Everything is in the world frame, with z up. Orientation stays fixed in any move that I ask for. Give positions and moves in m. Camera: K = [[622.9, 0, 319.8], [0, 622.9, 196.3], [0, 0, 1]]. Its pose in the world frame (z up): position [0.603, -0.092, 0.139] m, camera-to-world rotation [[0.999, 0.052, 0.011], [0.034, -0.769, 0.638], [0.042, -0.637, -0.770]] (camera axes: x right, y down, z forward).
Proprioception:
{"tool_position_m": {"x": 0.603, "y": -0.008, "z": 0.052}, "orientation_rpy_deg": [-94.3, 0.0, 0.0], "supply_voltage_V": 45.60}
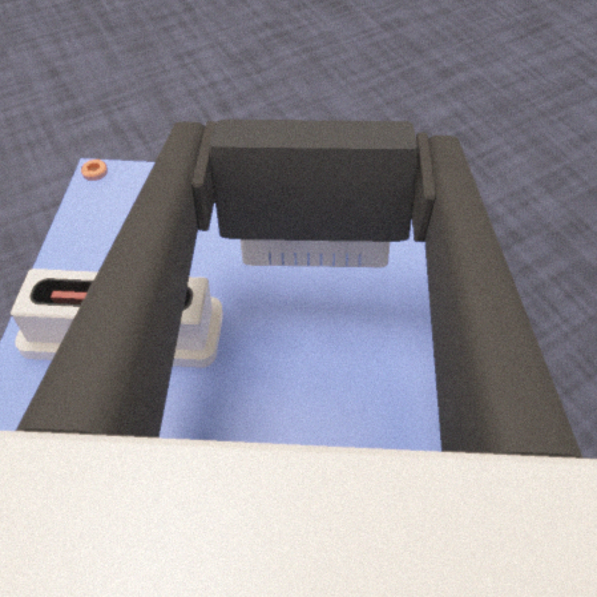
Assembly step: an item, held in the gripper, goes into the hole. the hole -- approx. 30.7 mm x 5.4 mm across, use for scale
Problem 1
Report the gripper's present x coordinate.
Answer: 0.603
